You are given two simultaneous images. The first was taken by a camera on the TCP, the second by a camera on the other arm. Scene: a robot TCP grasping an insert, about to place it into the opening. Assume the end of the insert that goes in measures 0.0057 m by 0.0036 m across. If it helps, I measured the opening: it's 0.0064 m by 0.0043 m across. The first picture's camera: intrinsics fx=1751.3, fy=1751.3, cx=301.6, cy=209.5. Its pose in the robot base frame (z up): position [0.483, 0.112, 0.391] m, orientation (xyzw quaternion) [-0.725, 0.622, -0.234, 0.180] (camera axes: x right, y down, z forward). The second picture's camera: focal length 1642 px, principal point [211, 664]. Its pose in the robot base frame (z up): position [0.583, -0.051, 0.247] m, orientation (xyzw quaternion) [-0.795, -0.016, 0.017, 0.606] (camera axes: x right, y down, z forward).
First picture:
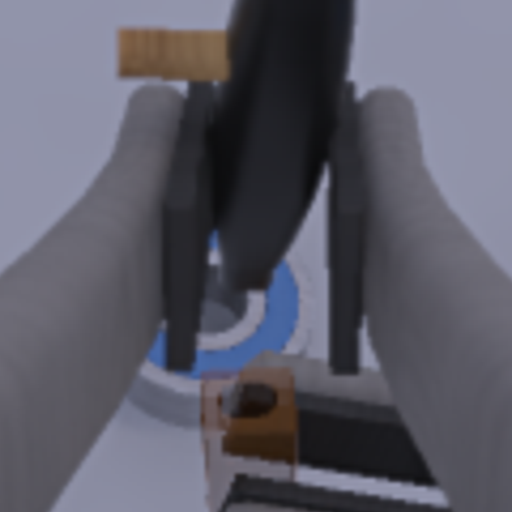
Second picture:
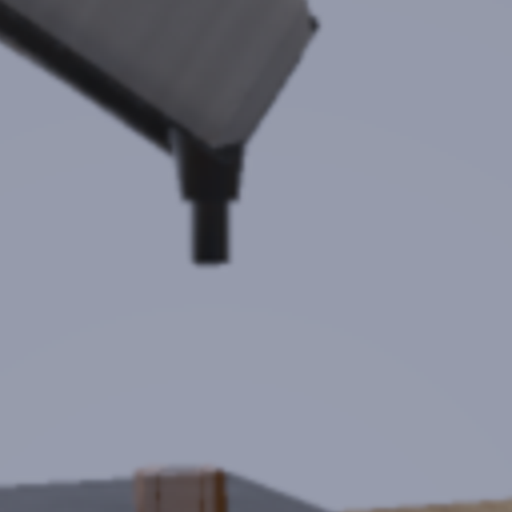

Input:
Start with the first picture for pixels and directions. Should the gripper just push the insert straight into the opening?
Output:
No. Tilt the insert's tail end 6 degrees left, pivoting on its tip. Move the insert 4 mm toward the camera. Then push it straight in.

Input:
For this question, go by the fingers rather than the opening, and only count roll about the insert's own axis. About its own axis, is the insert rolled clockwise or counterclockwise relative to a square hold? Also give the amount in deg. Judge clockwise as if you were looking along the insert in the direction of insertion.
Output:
counterclockwise, 4 degrees
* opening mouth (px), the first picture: [247, 399]
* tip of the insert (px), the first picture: [245, 278]
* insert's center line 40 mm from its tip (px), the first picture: [292, 25]
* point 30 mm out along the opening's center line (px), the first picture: [243, 253]
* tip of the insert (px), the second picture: [210, 264]
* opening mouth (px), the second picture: [178, 468]
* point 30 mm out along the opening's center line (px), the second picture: [168, 150]
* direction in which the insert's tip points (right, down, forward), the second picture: [0.02, 0.96, 0.27]
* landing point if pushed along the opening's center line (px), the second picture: [216, 466]
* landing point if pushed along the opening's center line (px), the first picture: [248, 369]

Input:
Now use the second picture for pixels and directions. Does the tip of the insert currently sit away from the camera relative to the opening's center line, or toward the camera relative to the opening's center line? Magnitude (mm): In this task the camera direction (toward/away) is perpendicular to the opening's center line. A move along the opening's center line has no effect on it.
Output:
0 mm

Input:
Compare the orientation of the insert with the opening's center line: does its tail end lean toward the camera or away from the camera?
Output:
toward

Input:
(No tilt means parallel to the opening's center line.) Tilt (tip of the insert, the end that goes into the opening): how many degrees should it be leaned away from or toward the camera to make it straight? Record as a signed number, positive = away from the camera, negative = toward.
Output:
-6°
